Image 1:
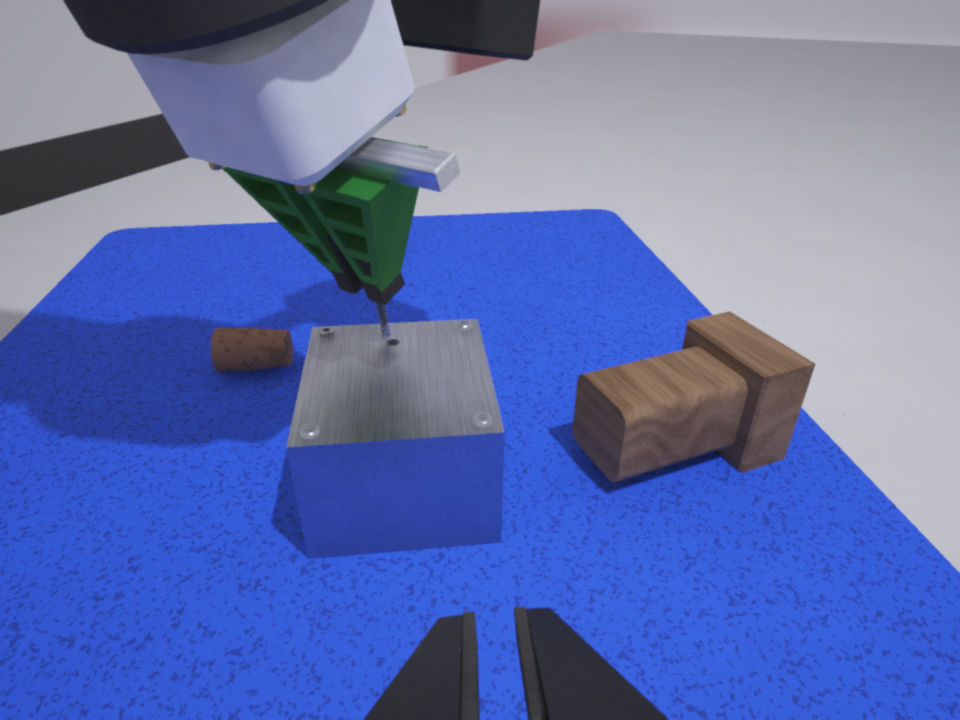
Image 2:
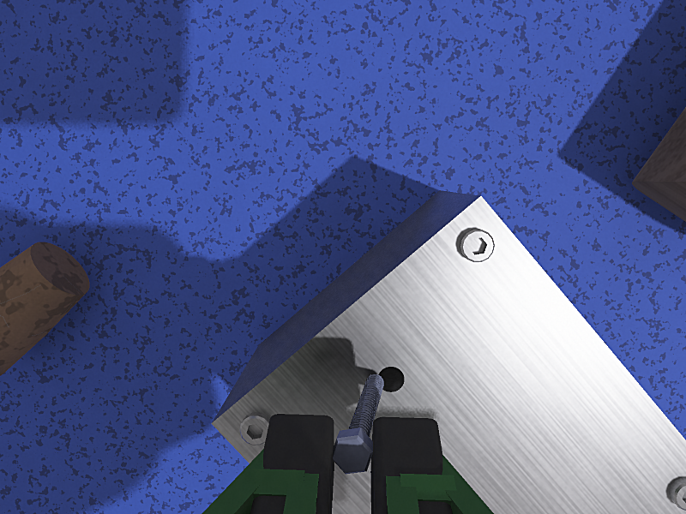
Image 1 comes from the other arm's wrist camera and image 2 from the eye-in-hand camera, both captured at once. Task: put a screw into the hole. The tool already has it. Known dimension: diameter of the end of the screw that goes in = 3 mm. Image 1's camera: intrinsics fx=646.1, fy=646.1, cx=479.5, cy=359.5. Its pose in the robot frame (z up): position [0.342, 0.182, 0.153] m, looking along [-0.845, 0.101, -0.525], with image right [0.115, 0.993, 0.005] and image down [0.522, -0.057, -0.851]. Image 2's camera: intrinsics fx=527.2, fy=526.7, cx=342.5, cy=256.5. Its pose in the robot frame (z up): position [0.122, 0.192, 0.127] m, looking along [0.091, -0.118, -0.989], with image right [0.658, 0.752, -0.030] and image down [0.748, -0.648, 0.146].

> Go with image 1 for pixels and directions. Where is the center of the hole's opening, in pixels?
(393, 342)
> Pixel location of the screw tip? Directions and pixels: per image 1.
(387, 336)
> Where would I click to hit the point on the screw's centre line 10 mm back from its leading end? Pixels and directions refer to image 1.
(381, 309)
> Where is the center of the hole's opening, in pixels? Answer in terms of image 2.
(390, 379)
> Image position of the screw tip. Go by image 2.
(375, 382)
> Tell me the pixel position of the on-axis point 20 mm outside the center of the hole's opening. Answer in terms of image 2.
(400, 437)
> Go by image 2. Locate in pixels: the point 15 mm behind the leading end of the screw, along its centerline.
(361, 423)
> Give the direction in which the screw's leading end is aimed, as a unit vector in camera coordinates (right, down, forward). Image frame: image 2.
[0.18, -0.14, 0.97]
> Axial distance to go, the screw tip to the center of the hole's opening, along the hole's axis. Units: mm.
1.4 mm
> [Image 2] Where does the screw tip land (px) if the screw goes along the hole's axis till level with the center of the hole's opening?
(374, 379)
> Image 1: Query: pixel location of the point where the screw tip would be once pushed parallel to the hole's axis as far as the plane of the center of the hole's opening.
(387, 340)
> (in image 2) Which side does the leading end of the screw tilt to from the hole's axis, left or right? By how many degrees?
right, 8.7°
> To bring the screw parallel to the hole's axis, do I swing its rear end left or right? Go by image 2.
right
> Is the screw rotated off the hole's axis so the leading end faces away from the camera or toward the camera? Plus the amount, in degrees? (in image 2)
away, 1.1°
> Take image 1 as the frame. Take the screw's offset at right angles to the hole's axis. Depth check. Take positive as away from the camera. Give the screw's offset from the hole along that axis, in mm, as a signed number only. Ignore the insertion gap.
+1.8
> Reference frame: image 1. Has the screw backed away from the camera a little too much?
Yes
